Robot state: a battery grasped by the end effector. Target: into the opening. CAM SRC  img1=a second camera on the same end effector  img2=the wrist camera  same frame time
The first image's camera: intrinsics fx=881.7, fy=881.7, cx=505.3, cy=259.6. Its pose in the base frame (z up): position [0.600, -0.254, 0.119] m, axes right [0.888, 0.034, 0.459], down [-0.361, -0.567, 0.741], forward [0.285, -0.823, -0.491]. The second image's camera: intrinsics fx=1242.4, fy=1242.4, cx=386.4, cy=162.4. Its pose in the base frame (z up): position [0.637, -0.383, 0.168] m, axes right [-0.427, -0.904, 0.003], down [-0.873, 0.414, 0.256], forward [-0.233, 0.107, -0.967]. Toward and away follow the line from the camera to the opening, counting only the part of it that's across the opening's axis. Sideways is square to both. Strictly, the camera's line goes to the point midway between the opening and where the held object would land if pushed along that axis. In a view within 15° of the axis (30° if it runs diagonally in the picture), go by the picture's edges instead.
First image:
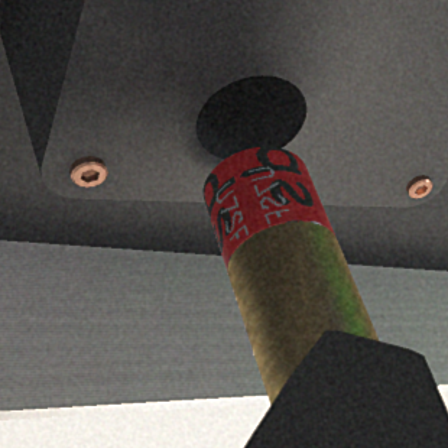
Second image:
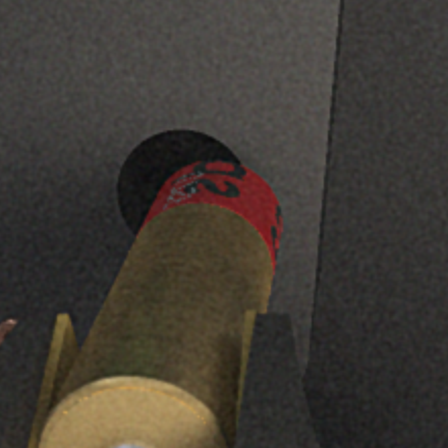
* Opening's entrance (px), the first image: (253, 120)
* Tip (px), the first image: (256, 183)
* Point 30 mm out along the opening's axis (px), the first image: (331, 284)
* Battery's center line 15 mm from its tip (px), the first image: (286, 266)
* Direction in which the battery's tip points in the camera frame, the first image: [-0.41, -0.75, 0.52]
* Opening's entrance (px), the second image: (183, 194)
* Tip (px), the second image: (218, 220)
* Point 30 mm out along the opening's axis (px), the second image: (133, 285)
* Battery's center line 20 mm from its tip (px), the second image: (192, 295)
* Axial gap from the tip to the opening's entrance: 7.5 mm
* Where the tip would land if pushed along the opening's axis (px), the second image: (226, 201)
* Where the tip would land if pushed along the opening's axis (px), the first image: (239, 146)
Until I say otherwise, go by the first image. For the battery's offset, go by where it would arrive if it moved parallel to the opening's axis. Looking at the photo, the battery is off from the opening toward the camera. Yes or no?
No
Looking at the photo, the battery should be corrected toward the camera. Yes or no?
Yes
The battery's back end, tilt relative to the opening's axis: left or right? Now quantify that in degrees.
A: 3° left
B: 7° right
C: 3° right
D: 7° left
A
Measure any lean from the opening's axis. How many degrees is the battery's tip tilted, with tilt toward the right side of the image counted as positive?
3°
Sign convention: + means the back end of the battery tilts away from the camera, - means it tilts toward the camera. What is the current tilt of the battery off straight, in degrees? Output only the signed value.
-2
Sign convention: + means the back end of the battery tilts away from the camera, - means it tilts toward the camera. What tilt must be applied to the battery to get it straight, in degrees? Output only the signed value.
+2
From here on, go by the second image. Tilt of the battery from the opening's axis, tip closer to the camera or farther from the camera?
Closer
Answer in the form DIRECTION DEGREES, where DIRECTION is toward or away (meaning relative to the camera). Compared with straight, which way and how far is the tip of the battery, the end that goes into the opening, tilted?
toward 3
